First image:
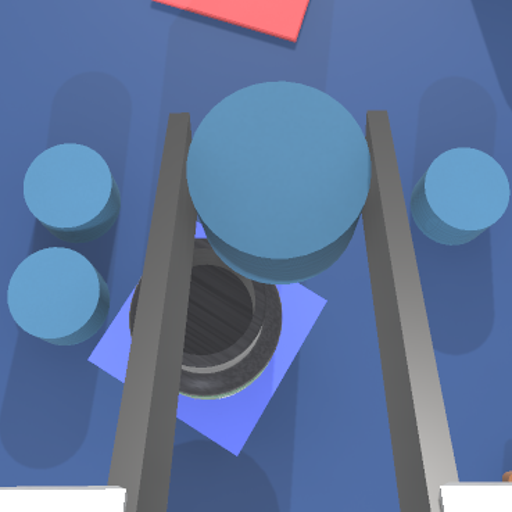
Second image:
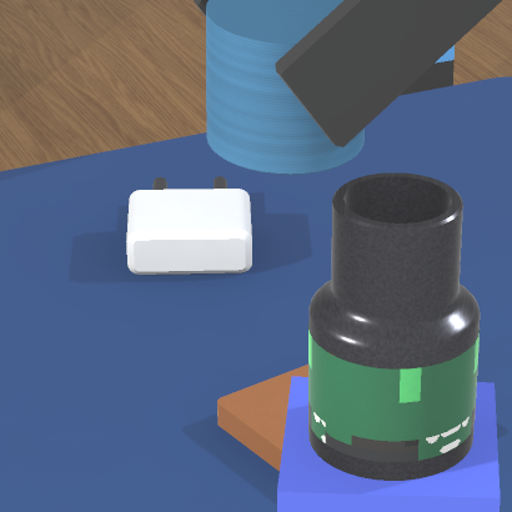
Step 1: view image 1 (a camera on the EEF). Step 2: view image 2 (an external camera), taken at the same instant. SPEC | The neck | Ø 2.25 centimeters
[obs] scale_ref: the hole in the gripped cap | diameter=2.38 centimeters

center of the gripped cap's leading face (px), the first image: [279, 206]
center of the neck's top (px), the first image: [202, 300]
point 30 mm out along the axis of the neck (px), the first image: [195, 272]
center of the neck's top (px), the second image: [397, 199]
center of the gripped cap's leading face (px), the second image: [285, 138]
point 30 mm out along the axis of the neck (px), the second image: [402, 34]
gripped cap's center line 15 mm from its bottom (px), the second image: [287, 57]
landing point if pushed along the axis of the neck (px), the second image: [286, 186]
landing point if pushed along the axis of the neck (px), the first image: [276, 218]
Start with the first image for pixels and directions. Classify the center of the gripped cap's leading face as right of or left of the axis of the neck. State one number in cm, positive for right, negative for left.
1.3
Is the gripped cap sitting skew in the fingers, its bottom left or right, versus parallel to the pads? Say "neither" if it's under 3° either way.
neither
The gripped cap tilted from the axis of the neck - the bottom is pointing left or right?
right
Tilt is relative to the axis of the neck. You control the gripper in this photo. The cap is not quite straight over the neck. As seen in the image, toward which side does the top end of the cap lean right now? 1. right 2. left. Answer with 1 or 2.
2
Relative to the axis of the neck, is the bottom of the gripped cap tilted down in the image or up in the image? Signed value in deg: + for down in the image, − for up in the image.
0.1
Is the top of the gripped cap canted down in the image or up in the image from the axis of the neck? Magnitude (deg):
0.1° up
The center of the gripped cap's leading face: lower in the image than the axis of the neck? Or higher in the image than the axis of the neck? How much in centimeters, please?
1.5 cm higher
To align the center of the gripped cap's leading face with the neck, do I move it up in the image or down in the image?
down
